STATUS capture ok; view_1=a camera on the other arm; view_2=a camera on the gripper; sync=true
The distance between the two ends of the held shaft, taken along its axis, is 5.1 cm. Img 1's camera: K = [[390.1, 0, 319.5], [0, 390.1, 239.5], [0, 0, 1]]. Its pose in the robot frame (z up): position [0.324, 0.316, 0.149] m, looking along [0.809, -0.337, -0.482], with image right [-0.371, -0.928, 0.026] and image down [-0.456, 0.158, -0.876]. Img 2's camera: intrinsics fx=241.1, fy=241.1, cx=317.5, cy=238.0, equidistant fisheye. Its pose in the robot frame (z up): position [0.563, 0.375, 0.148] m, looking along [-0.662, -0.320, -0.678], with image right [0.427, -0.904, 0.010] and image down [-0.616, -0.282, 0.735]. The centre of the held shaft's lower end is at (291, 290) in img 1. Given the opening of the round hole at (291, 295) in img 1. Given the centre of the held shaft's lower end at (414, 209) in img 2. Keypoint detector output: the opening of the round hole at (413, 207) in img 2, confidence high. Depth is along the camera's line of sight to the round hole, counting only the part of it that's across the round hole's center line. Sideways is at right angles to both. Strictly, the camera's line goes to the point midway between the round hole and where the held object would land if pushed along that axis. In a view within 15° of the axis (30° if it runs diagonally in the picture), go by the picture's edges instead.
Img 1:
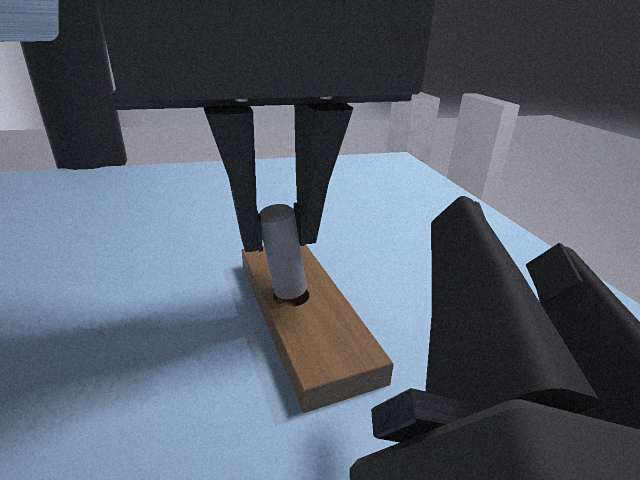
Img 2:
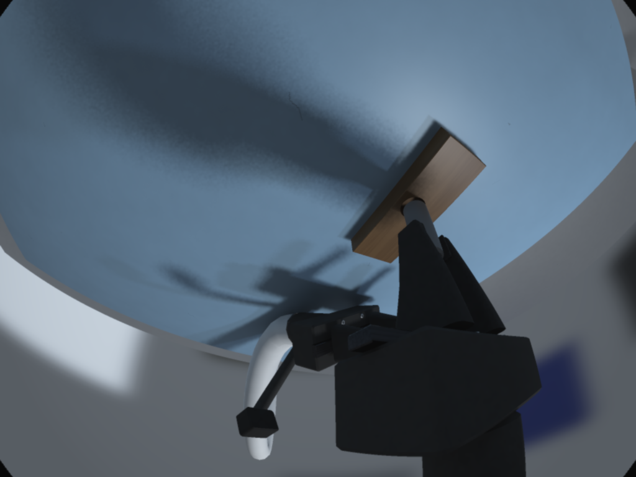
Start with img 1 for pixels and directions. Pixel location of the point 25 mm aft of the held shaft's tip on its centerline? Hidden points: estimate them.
(283, 253)

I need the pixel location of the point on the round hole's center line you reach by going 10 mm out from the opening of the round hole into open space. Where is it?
(291, 280)

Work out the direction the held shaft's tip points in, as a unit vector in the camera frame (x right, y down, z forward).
[0.12, 0.85, 0.51]

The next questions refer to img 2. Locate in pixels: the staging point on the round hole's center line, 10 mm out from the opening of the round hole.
(416, 216)

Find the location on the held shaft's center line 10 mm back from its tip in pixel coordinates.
(417, 217)

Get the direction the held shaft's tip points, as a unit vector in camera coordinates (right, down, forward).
[0.11, -0.67, 0.73]

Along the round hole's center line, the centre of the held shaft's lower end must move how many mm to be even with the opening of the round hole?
2.6 mm

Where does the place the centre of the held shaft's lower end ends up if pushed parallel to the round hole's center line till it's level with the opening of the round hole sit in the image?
(413, 207)

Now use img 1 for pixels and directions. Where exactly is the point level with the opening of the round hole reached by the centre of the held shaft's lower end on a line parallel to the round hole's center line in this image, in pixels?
(291, 294)
